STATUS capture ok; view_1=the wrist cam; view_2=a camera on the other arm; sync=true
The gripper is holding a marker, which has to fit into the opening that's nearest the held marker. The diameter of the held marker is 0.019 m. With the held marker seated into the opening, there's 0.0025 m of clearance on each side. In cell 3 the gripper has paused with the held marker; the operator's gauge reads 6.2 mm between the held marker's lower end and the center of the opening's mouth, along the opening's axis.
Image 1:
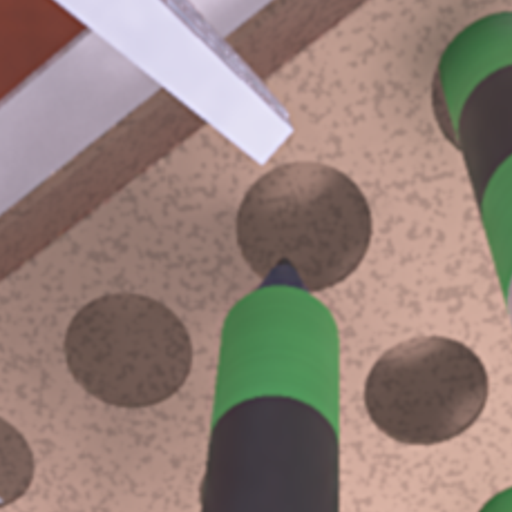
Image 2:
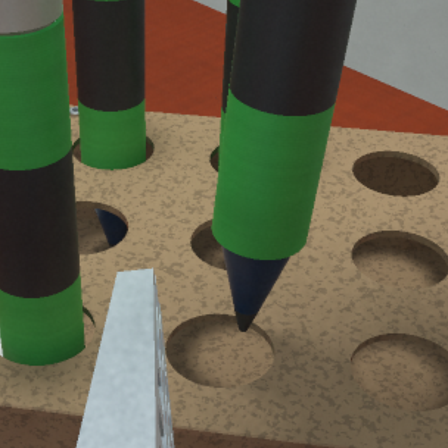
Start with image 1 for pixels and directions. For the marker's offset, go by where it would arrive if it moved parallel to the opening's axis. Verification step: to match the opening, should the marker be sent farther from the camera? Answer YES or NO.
NO

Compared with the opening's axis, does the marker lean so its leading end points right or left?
Right

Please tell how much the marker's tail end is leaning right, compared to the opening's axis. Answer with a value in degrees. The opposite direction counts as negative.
-2

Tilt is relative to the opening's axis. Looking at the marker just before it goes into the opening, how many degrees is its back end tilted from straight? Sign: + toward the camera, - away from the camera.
-3°

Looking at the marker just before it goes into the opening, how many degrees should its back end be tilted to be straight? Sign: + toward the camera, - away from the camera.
+3°

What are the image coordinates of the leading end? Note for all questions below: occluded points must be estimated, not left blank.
(284, 261)

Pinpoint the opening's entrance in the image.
(303, 229)

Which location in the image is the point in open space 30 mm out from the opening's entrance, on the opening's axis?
(308, 308)

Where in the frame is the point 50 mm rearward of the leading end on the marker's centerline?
(275, 425)

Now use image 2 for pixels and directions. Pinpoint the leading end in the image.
(243, 329)

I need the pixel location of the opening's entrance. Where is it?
(219, 349)

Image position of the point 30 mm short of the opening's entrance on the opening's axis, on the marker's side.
(227, 239)

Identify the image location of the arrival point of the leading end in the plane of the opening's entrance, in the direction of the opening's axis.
(241, 350)

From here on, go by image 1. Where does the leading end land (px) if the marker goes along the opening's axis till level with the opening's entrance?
(284, 246)

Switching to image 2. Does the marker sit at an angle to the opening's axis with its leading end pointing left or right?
Left

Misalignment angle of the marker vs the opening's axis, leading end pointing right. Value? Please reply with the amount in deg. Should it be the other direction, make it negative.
-3
